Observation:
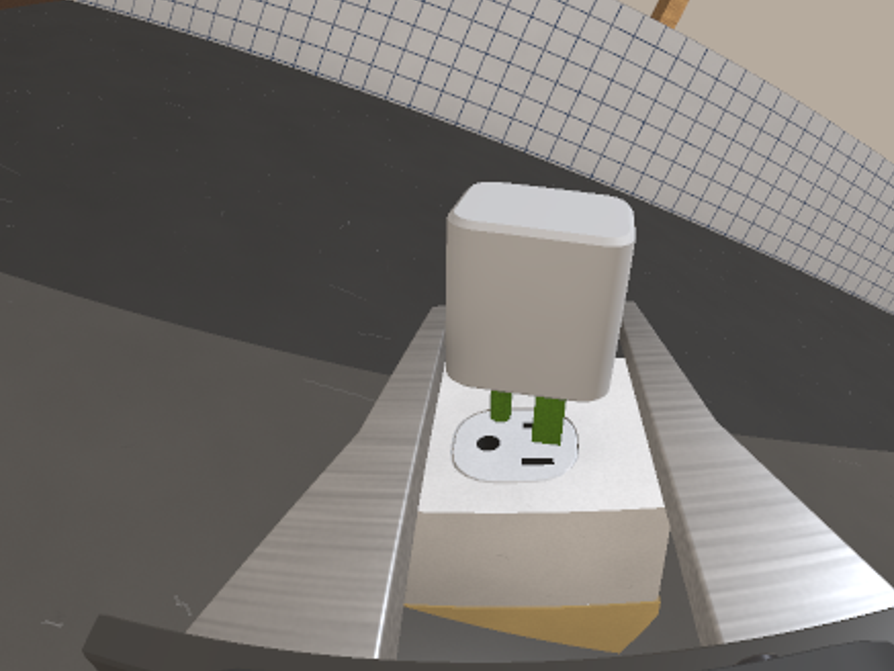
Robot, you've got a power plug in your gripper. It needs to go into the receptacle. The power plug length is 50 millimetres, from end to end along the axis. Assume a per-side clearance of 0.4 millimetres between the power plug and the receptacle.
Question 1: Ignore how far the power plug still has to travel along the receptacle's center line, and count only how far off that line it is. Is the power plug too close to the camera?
No.

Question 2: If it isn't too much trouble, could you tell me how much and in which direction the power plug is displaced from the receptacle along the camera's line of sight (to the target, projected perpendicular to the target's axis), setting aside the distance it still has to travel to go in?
3 mm away from the camera

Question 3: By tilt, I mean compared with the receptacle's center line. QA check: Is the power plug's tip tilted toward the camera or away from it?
The tip is tilted 2° away from the camera.

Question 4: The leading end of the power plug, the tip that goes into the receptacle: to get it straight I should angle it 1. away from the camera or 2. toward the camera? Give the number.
2

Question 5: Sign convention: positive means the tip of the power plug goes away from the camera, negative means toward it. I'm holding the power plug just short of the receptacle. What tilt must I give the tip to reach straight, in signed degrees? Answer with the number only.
-2

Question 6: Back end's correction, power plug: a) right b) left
b

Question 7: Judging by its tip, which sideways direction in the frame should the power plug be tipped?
Right

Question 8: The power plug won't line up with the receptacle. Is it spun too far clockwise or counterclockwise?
It's spun 6° too far clockwise.

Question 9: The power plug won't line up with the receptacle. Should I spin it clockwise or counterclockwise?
Spin it 6° counterclockwise.

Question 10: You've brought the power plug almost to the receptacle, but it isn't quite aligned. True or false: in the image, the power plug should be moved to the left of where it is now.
True
